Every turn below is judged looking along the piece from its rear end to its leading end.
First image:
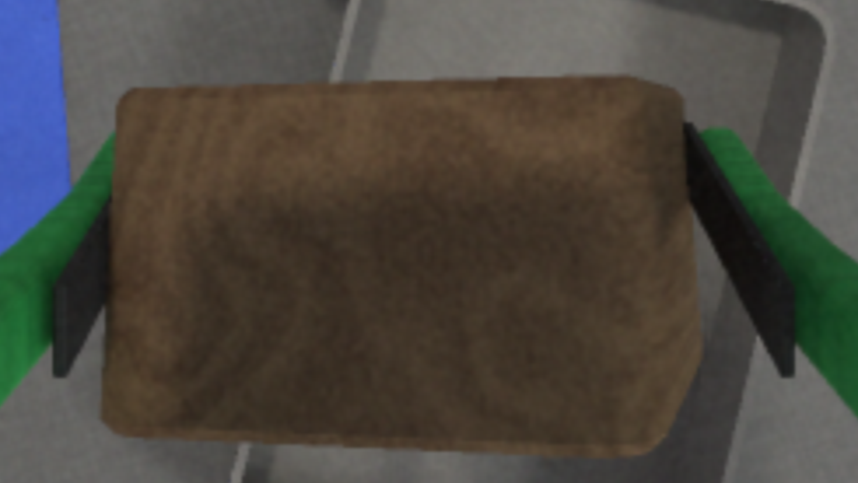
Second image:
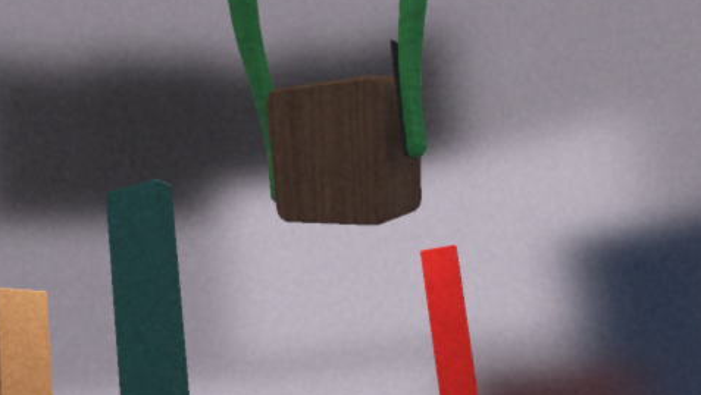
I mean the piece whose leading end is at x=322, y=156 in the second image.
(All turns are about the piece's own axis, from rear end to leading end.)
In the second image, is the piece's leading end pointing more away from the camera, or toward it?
Toward
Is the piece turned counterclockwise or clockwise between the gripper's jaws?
Counterclockwise
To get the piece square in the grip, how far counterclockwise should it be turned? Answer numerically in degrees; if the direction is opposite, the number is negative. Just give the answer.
-15
